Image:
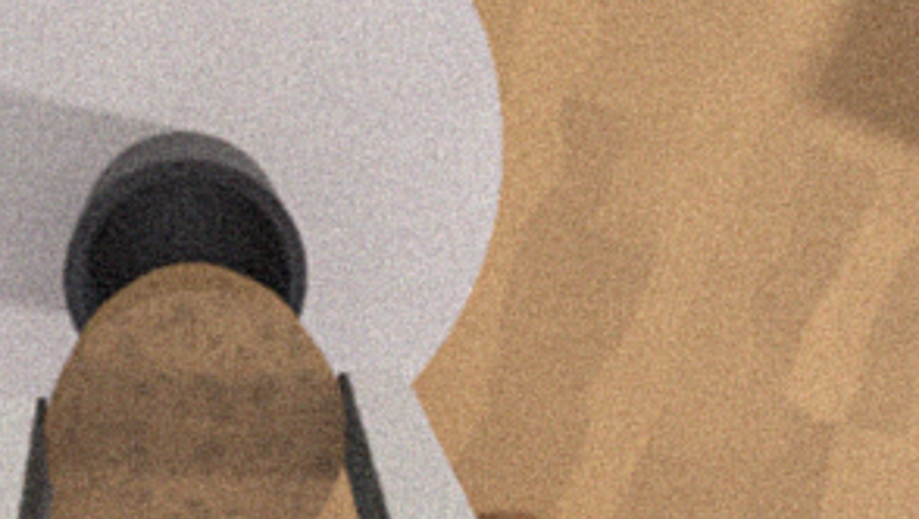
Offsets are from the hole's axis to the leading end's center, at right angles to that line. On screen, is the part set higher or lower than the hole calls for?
lower
